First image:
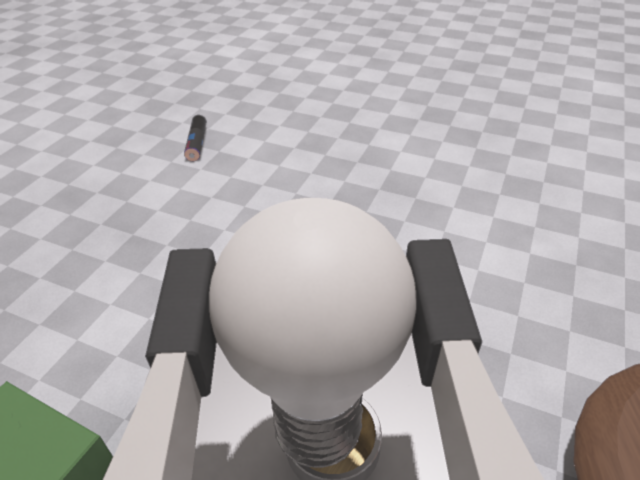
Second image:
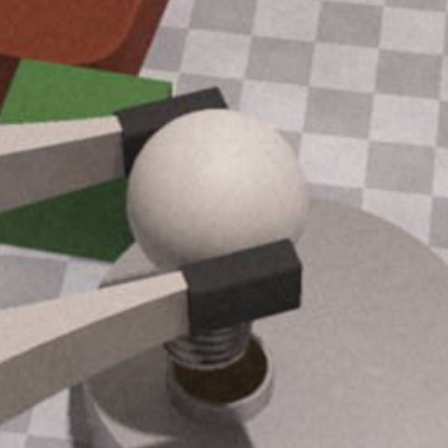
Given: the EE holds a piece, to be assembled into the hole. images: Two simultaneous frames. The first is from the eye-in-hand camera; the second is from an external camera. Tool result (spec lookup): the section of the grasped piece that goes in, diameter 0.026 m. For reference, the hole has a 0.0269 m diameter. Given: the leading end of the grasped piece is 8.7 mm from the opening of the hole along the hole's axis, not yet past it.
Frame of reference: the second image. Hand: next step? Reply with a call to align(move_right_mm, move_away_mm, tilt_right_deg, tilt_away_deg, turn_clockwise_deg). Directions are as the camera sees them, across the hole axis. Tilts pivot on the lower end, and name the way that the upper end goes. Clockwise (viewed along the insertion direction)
align(4.5, -3.3, -3, -1, 0)
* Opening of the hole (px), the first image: [332, 430]
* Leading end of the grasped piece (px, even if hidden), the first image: [318, 427]
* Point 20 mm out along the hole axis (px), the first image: [332, 396]
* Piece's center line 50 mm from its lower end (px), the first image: [313, 314]
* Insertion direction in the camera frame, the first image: [0.02, 0.74, 0.68]
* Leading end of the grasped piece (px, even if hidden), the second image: [204, 336]
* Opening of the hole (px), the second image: [220, 365]
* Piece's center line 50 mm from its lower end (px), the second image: [216, 213]
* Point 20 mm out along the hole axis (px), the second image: [221, 320]
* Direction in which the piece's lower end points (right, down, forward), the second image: [-0.07, 0.64, 0.76]
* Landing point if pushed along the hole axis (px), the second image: [204, 355]
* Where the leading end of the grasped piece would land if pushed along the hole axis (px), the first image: [318, 441]
